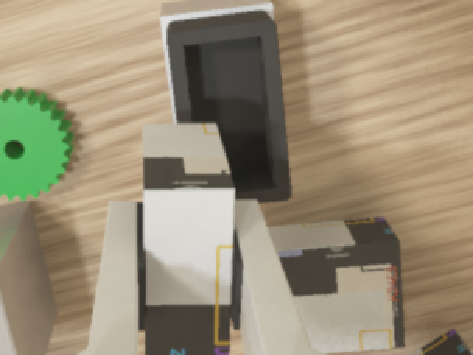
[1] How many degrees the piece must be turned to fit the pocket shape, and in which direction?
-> 7° counterclockwise
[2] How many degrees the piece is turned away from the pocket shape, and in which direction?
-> 7° clockwise
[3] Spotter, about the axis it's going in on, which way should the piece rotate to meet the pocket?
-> Counterclockwise
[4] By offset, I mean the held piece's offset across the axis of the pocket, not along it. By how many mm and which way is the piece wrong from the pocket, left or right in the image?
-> 14.3 mm left
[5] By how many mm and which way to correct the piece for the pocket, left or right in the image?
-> 14.3 mm right
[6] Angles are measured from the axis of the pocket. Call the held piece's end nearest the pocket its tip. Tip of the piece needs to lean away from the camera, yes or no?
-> Yes
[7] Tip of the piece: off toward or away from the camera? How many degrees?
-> Toward, 4°
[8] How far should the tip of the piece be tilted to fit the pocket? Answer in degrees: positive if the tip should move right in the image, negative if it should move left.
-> +2°
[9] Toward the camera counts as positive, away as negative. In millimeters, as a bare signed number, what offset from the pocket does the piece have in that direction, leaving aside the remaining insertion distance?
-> -13.8
